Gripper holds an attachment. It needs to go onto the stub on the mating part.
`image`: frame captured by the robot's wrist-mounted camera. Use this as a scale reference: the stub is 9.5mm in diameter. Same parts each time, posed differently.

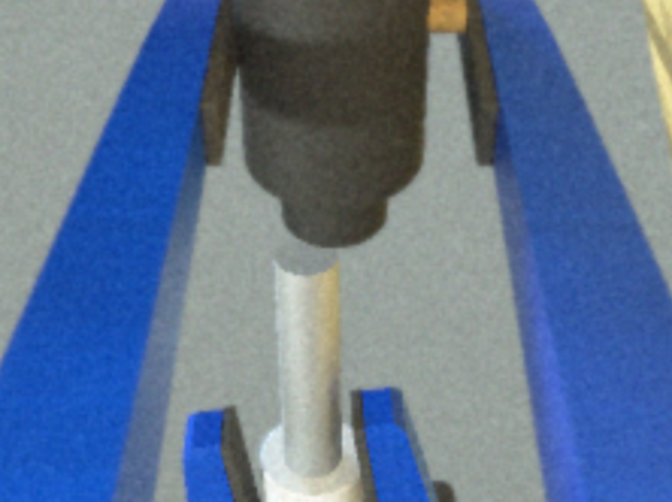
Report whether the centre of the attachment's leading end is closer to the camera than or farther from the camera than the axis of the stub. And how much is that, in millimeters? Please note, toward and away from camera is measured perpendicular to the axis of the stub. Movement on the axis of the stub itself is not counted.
closer, 0.1 mm

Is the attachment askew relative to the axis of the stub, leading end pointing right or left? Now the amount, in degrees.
0°

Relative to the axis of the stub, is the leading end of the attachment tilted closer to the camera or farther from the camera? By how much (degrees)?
farther, 5°

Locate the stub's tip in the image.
(306, 254)

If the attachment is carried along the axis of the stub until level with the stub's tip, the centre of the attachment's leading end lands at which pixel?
(335, 254)

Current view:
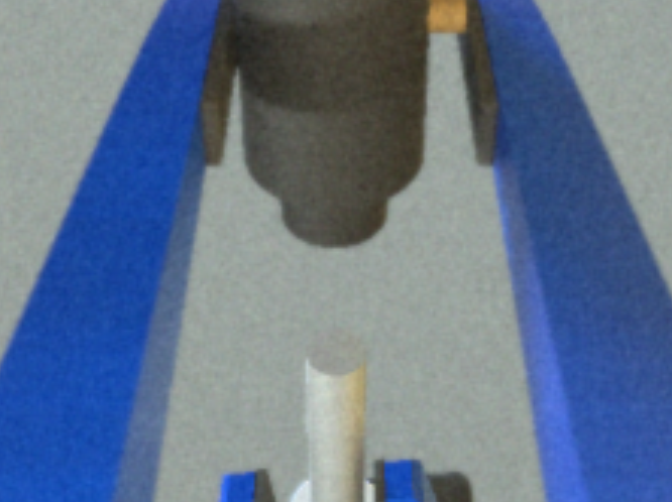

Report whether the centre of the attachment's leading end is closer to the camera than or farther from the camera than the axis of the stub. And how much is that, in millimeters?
0.0 mm

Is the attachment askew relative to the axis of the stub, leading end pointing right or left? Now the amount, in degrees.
0°

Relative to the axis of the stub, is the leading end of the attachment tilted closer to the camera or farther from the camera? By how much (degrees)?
0°

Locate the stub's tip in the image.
(335, 351)

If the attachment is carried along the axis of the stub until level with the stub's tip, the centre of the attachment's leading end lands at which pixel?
(335, 351)

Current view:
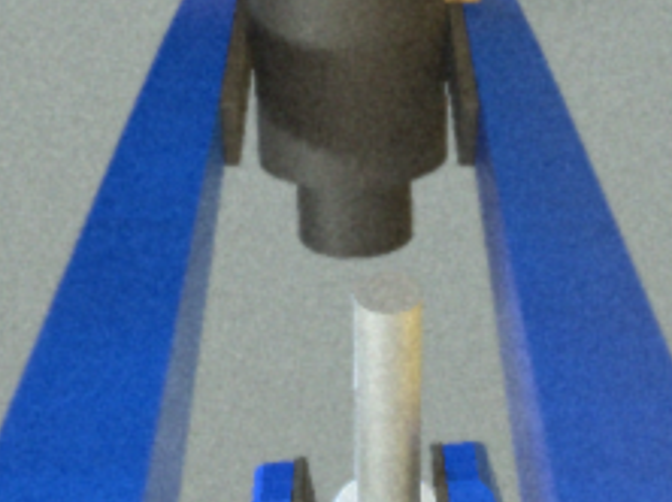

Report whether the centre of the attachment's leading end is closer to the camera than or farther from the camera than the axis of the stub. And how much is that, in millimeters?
closer, 0.2 mm

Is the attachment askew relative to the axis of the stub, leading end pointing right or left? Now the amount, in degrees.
right, 1°

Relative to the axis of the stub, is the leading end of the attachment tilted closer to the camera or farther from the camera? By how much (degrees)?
closer, 11°

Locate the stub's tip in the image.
(387, 292)

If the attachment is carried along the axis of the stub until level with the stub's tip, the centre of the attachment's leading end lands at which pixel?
(356, 293)

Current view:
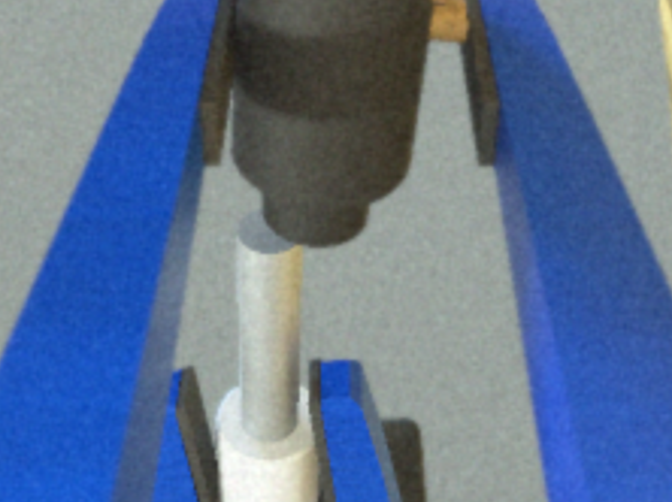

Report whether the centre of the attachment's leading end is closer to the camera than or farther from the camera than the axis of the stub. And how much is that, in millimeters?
farther, 1.2 mm

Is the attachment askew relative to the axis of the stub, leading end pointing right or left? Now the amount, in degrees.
left, 3°

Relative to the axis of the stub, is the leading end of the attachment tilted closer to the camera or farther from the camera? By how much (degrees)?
0°

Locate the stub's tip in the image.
(270, 230)

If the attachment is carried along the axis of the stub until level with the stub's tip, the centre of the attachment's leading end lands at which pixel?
(314, 225)
